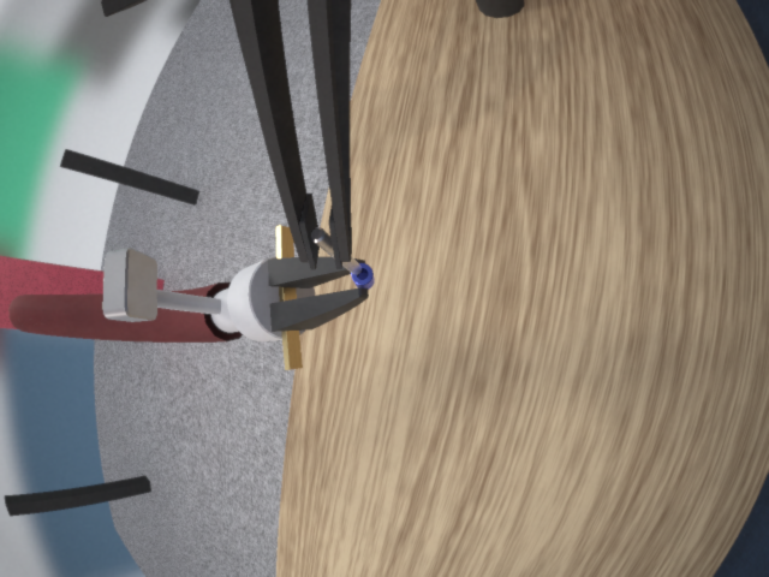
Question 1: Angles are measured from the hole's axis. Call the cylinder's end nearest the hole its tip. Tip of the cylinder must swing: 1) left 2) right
1
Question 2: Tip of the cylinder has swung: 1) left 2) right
2
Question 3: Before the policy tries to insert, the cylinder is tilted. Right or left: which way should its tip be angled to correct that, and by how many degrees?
Left, 11 degrees
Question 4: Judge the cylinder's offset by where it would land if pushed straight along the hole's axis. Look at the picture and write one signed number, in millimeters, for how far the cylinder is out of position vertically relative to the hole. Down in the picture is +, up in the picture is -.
-2.4 mm
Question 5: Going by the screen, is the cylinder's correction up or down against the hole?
The correction is down on the screen.
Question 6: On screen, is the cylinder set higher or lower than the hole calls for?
higher
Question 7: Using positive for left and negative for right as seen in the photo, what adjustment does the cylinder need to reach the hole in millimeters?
-3.1 mm
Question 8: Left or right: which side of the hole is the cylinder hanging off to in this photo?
left
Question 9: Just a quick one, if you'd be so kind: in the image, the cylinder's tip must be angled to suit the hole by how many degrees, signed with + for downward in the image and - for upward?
-3°
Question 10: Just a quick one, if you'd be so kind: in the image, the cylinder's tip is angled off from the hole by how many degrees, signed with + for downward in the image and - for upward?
+3°
